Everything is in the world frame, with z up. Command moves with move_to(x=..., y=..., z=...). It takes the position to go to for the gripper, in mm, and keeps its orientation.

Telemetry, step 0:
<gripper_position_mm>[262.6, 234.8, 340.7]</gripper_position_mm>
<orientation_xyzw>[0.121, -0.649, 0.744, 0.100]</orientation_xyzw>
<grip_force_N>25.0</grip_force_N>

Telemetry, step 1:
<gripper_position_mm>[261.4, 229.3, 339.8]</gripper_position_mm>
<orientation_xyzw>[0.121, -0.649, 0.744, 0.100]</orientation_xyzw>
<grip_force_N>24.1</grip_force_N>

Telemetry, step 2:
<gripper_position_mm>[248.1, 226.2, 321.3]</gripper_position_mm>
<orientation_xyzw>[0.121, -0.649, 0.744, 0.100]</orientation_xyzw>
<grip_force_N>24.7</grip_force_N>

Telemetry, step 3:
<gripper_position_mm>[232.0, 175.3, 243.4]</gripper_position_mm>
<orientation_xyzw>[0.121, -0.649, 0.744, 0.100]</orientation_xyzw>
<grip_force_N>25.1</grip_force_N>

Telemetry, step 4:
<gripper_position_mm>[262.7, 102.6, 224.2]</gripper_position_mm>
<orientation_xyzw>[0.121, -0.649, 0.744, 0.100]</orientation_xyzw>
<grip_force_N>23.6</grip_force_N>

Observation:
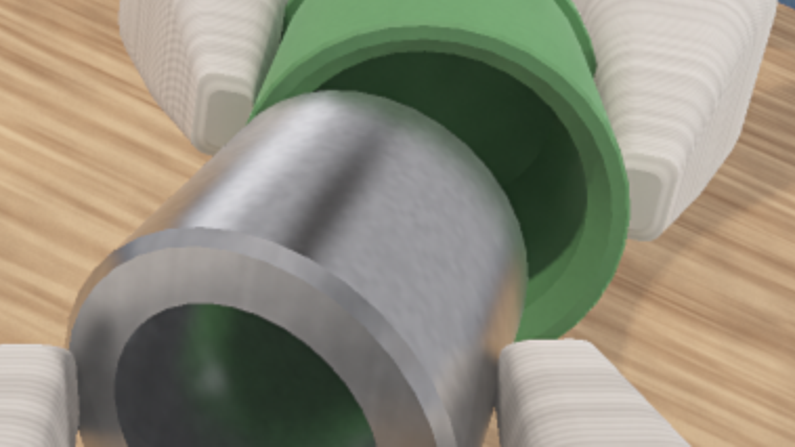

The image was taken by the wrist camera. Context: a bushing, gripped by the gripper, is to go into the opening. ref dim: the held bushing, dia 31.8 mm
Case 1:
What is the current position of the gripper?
[262.7, 102.6, 224.2]

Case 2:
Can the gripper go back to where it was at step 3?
move_to(x=232.0, y=175.3, z=243.4)
